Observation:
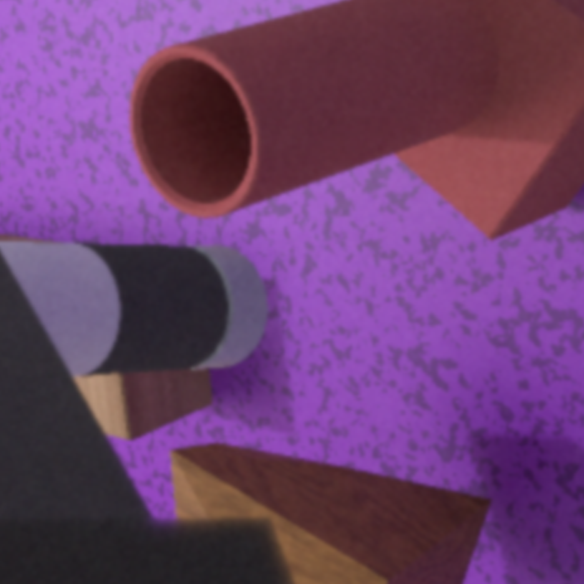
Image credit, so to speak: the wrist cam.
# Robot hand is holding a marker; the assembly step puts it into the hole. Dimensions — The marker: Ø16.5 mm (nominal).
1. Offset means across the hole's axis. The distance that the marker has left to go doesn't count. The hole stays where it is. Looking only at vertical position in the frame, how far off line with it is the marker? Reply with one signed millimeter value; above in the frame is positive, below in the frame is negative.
-25.1 mm
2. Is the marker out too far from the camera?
No
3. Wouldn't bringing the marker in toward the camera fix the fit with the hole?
No
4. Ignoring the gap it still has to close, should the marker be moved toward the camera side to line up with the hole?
No
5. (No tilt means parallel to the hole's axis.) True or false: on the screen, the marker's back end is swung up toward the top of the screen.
True
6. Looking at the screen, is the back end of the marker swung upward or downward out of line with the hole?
upward
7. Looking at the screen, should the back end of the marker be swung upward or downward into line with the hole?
downward
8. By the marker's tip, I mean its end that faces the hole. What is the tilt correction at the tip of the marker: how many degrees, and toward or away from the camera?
10° toward the camera
